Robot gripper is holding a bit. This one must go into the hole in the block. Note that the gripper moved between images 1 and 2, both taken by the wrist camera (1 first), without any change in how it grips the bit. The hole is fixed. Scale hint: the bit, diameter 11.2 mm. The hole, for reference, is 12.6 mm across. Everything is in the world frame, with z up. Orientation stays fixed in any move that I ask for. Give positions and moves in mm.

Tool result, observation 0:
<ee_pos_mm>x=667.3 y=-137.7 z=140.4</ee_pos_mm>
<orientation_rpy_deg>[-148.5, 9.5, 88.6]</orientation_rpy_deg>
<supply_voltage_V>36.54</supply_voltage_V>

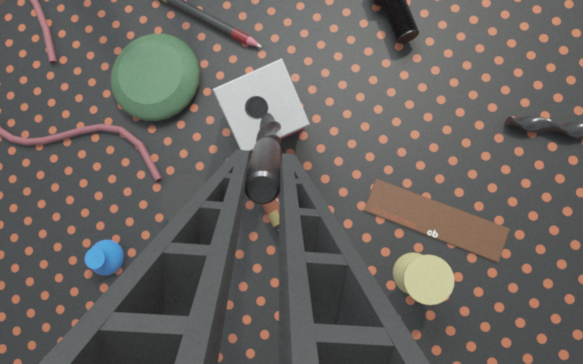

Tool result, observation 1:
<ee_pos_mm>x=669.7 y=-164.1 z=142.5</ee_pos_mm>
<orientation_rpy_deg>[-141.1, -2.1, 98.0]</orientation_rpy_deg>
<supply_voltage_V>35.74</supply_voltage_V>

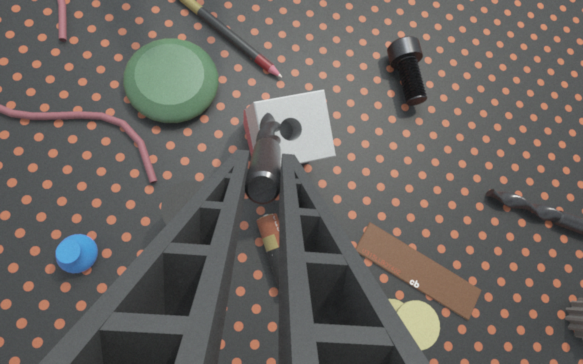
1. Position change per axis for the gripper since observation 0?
x=2.4 y=-26.4 z=2.1
